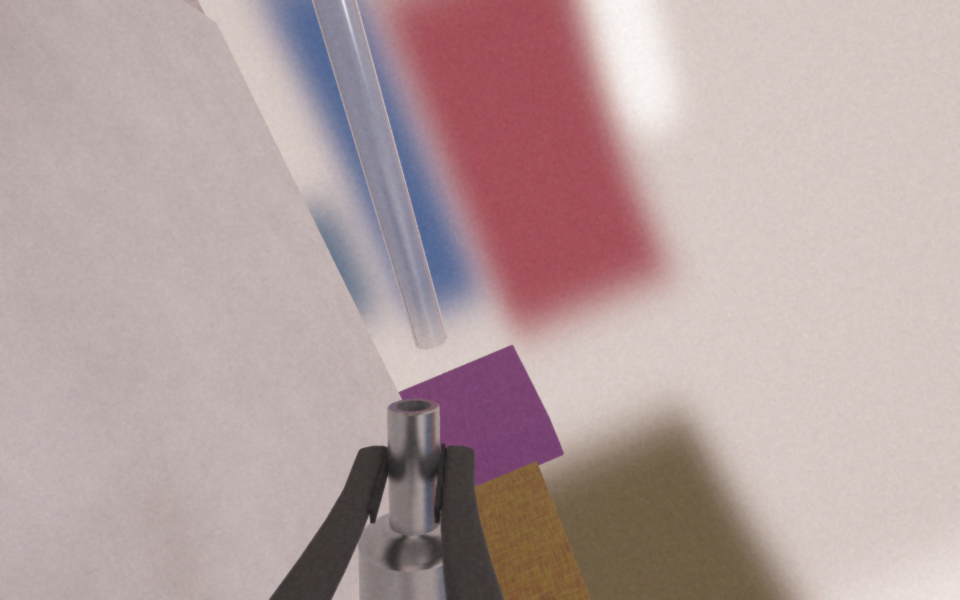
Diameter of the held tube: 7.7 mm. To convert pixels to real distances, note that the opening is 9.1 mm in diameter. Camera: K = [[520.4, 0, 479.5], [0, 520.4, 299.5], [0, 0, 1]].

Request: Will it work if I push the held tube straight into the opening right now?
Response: Not yet. Tilt the held tube's back end 14 degrees right and 16 degrees away from the camera, pivoting on its tip. Move the held tube 5 mm left and 10 mm away from the camera. Then push it straight in.
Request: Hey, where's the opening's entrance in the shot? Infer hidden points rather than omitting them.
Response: x=413, y=405
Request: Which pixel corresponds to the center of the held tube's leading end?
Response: x=431, y=340
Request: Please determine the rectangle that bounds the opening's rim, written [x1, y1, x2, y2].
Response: [395, 400, 431, 411]
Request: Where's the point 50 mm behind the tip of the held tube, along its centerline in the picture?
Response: x=368, y=119
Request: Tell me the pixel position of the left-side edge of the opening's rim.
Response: x=395, y=406
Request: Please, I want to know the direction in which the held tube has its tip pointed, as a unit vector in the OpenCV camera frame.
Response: [0.21, 0.90, 0.39]
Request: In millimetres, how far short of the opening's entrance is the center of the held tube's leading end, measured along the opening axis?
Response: 18 mm
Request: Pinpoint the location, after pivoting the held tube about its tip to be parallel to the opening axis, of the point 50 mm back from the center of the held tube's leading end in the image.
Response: x=428, y=119
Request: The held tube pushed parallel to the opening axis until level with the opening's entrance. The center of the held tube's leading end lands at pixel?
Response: x=432, y=417
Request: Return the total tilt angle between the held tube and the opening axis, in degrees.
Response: 21 degrees
